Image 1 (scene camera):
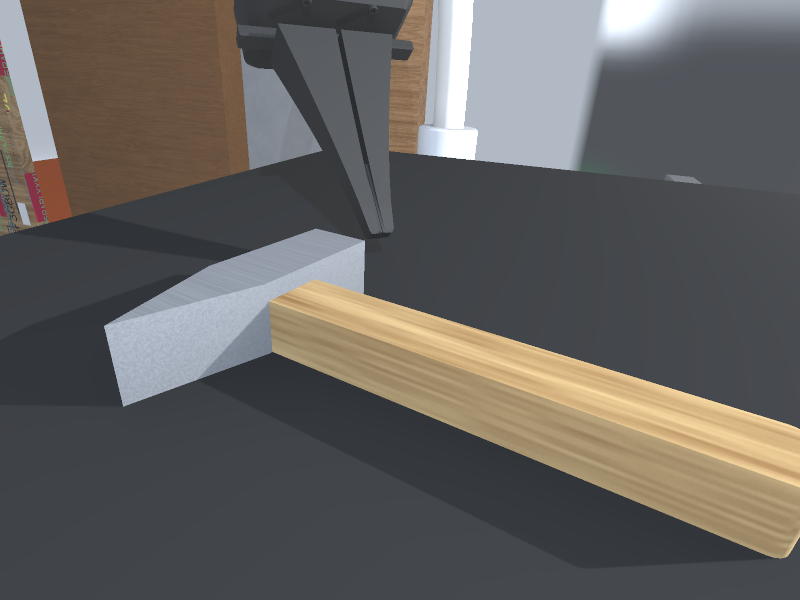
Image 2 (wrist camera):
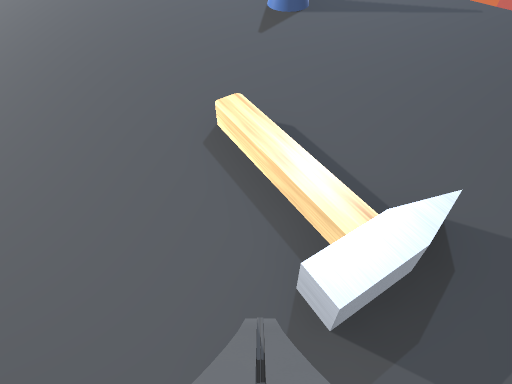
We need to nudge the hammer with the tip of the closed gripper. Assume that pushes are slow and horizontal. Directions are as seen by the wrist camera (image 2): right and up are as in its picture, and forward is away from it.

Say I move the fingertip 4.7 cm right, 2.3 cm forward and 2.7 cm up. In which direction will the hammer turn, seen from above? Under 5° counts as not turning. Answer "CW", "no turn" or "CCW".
no turn

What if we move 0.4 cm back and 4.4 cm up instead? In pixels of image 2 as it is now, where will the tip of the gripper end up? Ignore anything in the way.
(260, 223)

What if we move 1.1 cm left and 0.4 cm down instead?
(234, 335)
